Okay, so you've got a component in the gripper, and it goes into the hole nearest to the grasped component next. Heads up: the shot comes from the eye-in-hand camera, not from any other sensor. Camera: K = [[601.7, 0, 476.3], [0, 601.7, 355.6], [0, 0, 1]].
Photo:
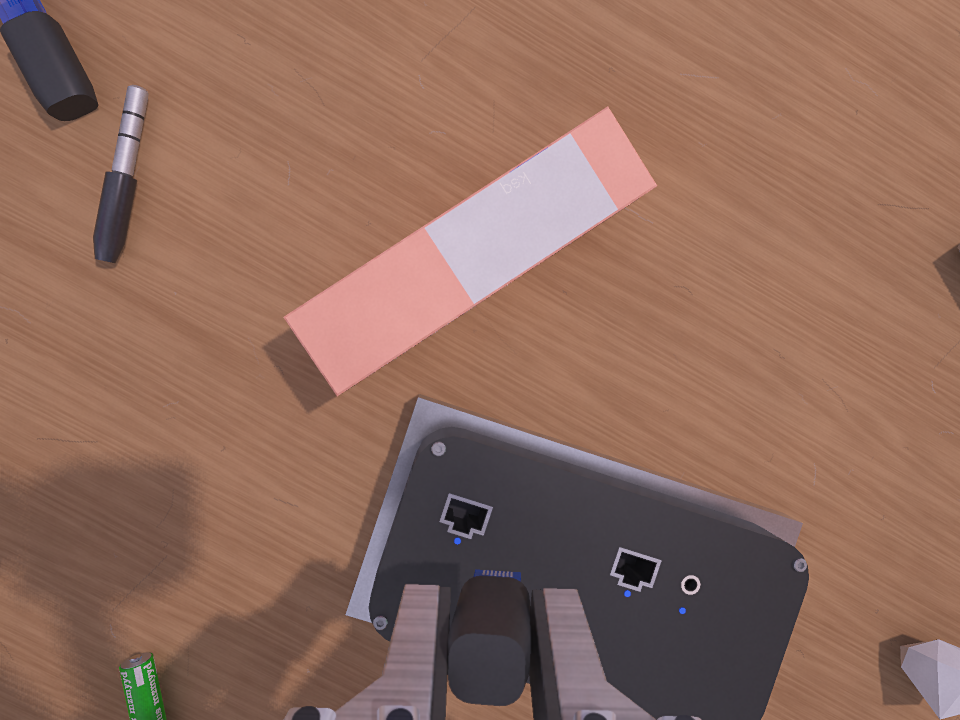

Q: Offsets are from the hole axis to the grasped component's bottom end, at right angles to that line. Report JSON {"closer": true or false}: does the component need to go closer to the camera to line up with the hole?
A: {"closer": true}
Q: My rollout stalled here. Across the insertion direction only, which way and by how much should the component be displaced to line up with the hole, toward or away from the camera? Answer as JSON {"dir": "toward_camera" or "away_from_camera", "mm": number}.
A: {"dir": "toward_camera", "mm": 9.0}
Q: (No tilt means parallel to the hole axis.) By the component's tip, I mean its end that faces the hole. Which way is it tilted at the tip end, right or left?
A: right
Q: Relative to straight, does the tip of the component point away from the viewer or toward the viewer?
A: away
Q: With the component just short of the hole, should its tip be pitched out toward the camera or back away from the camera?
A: Out toward the camera
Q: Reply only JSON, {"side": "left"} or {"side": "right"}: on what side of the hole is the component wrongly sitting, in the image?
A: {"side": "right"}
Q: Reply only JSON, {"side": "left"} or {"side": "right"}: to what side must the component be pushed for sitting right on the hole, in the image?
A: {"side": "left"}
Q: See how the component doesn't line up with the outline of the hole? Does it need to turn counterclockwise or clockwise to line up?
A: clockwise
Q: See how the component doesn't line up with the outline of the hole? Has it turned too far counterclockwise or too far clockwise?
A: counterclockwise
